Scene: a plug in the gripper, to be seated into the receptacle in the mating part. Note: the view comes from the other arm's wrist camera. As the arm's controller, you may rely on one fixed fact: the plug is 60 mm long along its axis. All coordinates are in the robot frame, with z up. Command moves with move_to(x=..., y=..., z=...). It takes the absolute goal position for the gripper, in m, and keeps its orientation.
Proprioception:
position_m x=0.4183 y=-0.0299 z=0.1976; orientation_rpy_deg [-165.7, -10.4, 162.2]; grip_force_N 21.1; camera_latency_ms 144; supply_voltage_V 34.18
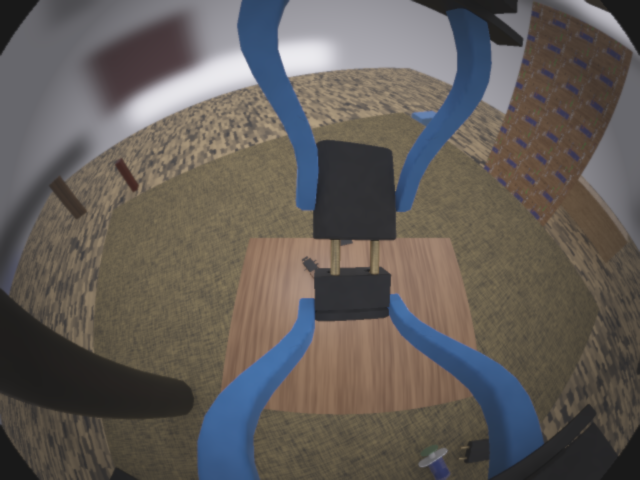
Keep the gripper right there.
move_to(x=0.4183, y=-0.0299, z=0.1976)
